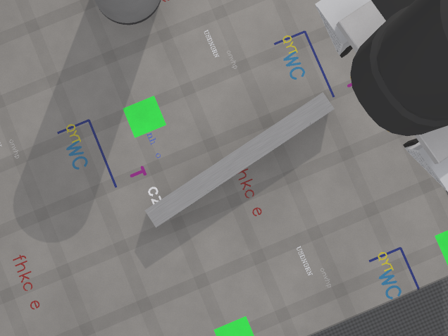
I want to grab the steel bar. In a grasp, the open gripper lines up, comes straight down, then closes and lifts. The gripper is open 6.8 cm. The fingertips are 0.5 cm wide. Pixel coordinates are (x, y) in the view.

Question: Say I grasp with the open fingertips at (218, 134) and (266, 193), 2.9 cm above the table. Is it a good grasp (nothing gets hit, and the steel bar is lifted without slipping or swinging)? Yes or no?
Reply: No
